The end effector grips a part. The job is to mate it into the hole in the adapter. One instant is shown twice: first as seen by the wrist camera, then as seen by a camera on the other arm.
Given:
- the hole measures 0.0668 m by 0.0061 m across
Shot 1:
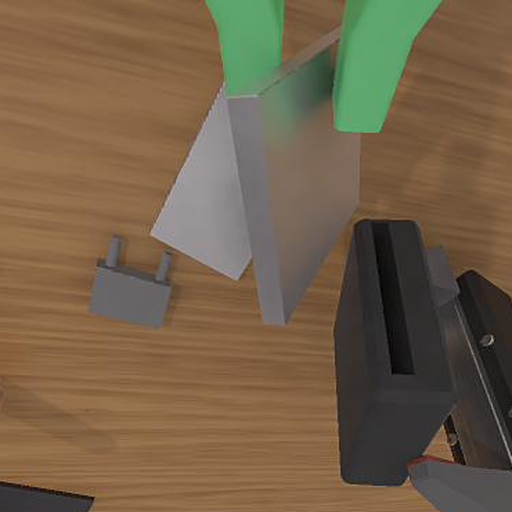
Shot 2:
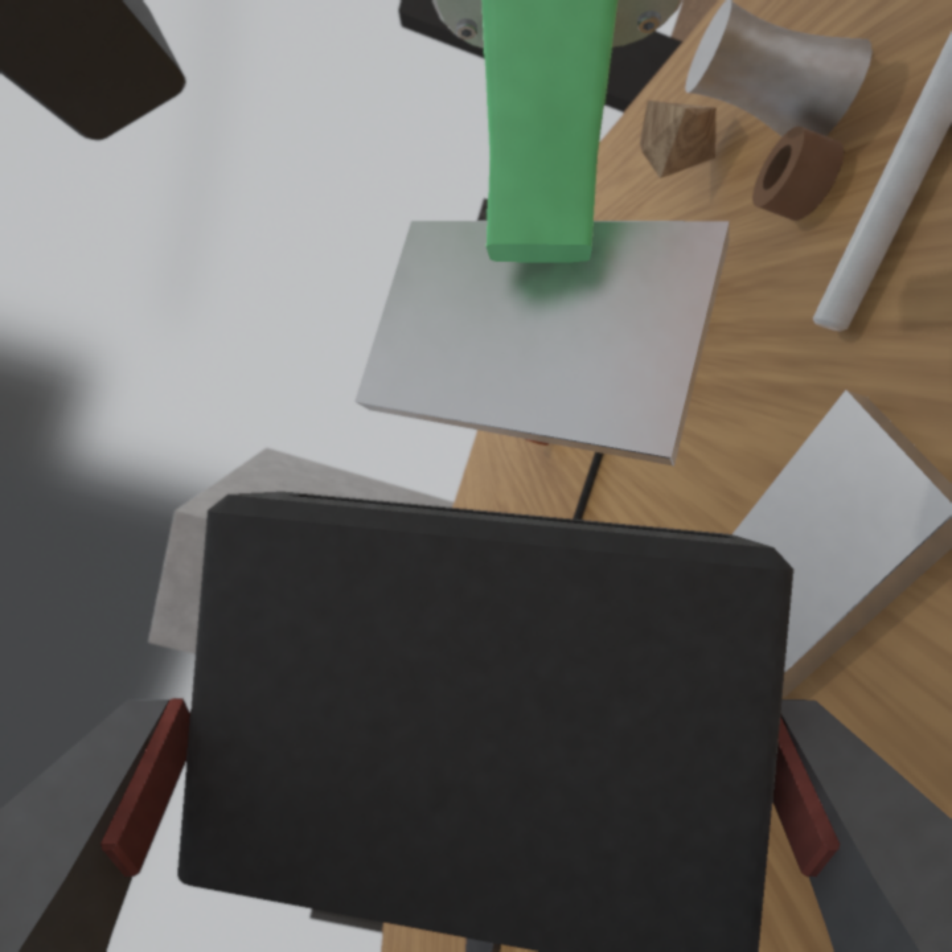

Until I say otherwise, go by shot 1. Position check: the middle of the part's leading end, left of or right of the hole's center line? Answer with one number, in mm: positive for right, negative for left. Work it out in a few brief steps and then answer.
Leading end at (318, 254), hole at (390, 288)
Gap along the axis ≈ 14.4 mm
Pushed straight in, it lands at (313, 295)
Its miss has a component of 73.5 px left
Scale that way ≈ 3.35 px/mm
Offset = 73.5 / 3.35 = 21.9 mm
Answer: -21.9
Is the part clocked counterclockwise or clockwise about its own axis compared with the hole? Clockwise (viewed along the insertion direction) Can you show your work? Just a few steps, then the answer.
Across its leading end, its midline runs from (308, 253) to (328, 254)
Matched to the hole, that would run from (308, 255) to (328, 253)
So it's rolled about 19° clockwise
Answer: clockwise
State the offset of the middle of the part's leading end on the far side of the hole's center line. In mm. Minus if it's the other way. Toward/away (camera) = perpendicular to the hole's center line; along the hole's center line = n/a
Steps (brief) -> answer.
Shot 1: leading end at (318, 254), hole at (390, 288)
Shot 2: leading end at (496, 430), hole at (503, 514)
Let g be the gap along the axis, d the offset away from shot 1's camera, and s the offset to the right in shot 1
s ≈ -22.0 mm
In shot 1 it looks 4.2 mm out along the axis: 0.78 g + 0.63 d + 0.06 s = 4.2
In shot 2 it looks -2.7 mm across the axis (right is positive): 0.96 d - 0.27 s = -2.7
Solving: g = 14.3 mm, d = -9.0 mm
Answer: -9.0
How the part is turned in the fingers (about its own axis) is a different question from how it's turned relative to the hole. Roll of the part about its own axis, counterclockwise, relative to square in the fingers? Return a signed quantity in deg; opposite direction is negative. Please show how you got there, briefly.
Across its leading end, its midline runs from (308, 253) to (328, 254)
Square in the fingers, that would run from (308, 255) to (328, 253)
So it's rolled about 20° clockwise
Answer: -20
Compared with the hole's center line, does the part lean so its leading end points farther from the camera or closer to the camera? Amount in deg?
8 degrees closer
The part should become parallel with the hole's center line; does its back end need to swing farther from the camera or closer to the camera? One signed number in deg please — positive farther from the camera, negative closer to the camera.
-8
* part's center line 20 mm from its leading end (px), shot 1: (314, 175)
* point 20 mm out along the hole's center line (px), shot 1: (408, 228)
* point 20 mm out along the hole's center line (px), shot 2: (514, 384)
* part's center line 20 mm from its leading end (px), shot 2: (524, 334)
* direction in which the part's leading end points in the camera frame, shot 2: [-0.27, 0.96, -0.11]
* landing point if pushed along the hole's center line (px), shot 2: (490, 505)
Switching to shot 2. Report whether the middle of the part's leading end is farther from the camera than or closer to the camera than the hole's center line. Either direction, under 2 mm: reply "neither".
farther
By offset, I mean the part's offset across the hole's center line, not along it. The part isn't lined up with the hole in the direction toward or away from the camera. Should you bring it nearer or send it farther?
Nearer
